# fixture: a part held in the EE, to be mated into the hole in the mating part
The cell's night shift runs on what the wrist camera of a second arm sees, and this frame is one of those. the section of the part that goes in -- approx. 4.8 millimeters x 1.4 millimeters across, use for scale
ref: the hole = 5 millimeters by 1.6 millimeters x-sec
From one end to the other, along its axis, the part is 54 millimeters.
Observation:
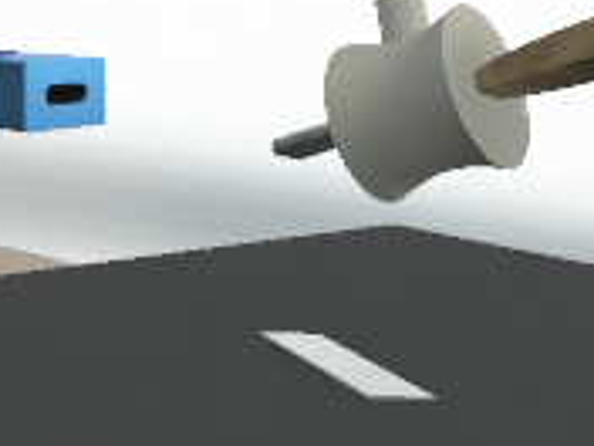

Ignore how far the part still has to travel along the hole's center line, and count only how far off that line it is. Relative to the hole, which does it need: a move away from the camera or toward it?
toward
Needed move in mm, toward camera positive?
0.7 mm
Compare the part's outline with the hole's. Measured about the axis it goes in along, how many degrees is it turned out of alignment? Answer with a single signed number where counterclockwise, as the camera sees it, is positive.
-12 degrees
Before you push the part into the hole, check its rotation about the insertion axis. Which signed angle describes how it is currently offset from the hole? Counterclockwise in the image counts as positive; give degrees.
-12°
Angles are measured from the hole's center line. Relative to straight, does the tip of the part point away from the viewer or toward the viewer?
toward
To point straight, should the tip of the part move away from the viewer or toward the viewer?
away
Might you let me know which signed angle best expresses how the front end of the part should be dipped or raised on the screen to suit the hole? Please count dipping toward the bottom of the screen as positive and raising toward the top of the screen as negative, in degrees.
-20°
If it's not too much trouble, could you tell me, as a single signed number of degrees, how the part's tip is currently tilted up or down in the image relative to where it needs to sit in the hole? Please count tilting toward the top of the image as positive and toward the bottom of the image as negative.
-20°
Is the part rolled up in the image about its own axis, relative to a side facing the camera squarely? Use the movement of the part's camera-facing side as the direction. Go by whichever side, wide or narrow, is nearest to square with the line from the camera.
Yes
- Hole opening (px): [66, 93]
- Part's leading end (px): [286, 149]
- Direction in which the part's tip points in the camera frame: [-0.80, 0.33, 0.50]
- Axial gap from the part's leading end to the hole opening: 28.5 mm
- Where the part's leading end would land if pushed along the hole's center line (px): [68, 124]
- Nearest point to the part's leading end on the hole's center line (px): [284, 113]
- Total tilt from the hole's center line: 21 degrees
